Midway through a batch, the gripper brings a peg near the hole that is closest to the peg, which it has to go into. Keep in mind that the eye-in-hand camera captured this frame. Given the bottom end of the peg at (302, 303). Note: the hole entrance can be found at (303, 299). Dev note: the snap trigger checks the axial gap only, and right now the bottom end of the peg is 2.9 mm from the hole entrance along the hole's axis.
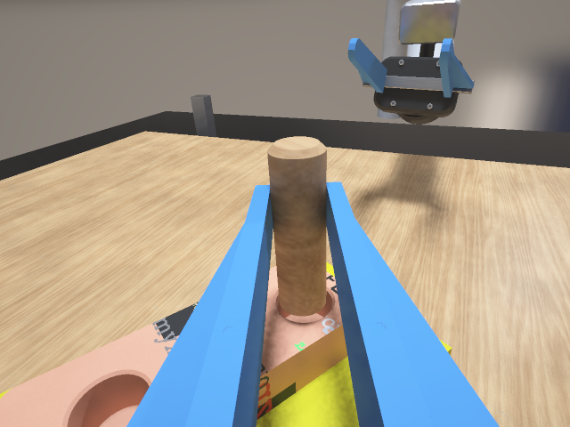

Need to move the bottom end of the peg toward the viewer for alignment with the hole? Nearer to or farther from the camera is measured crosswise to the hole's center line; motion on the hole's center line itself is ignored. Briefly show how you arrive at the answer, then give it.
Lower end at (302, 303), hole at (303, 299)
Gap along the axis ≈ 2.9 mm
Pushed straight in, it lands at (302, 308)
Its miss has a component of 9.3 px toward the viewer
Scale that way ≈ 1.8 px/mm
Offset = 9.3 / 1.8 = 5.2 mm
So: no

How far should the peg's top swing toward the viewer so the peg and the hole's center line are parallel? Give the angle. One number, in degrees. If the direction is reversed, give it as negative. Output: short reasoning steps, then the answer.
Lower end at (302, 303)
50 mm back along its center line: (298, 181)
If it were straight, that would be at (298, 181)
The difference has a component of 0.0 px away from the viewer
At about 1.24 px/mm, that's 0.0 / 1.24 = 0.0 mm
Its top leans asin(0.0 / 50) = 0° that way
So: 0

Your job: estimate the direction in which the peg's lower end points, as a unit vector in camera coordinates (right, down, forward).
[0.05, 0.88, 0.47]

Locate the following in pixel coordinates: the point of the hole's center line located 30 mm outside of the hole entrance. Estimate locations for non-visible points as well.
(301, 235)

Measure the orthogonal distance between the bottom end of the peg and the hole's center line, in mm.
5.2 mm
